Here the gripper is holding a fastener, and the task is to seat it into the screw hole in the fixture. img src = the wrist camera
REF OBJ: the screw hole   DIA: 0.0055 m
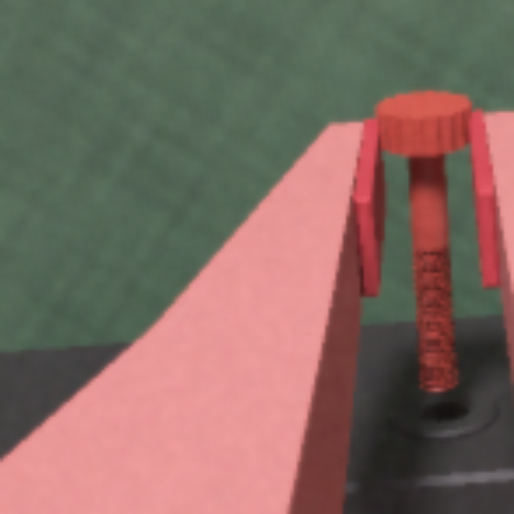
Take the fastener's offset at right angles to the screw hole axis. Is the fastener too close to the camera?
Yes.
